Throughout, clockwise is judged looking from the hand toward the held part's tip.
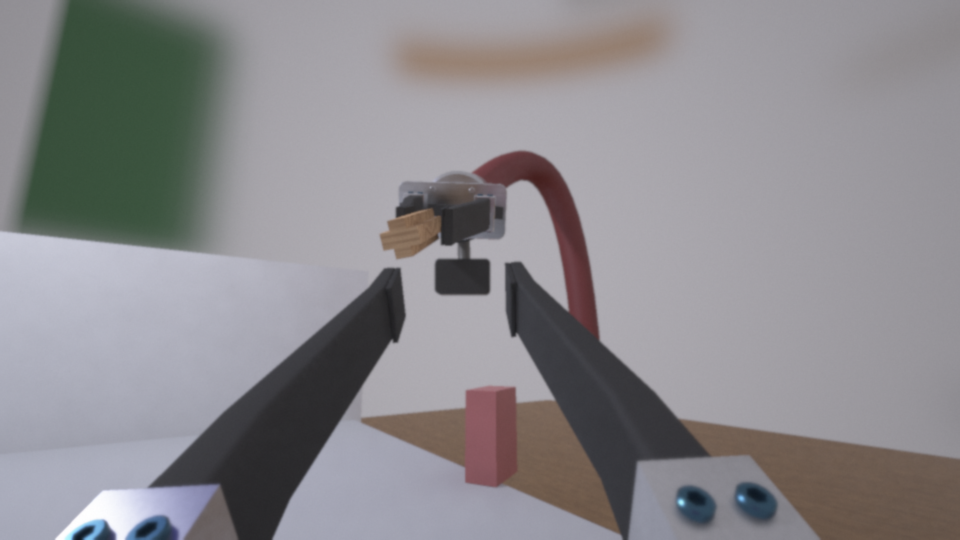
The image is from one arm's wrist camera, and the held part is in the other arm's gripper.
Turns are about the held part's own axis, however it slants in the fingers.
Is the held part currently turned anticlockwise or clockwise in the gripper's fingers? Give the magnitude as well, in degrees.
clockwise, 13 degrees
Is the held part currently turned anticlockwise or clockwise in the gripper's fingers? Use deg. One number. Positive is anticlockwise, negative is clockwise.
-13
